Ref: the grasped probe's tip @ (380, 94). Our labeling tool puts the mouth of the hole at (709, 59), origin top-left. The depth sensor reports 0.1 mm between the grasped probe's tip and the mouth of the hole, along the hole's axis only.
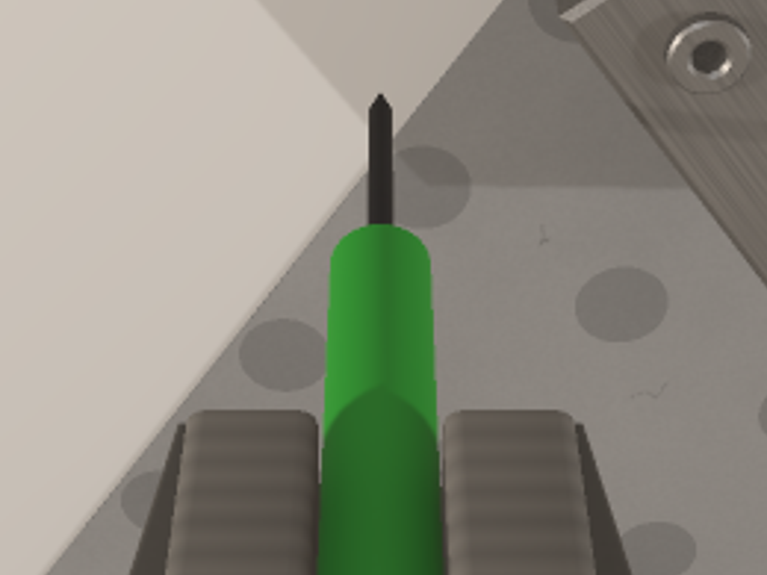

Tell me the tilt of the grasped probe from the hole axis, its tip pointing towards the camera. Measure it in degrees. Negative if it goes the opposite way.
0.0
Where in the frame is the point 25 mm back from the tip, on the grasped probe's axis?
(380, 228)
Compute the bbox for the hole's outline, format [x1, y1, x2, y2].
[691, 43, 727, 75]
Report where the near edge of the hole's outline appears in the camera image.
(708, 44)
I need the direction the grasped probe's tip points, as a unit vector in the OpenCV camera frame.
[0.00, -0.58, 0.82]
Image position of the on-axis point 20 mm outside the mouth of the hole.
(743, 161)
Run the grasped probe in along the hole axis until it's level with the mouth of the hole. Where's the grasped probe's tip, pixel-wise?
(380, 94)
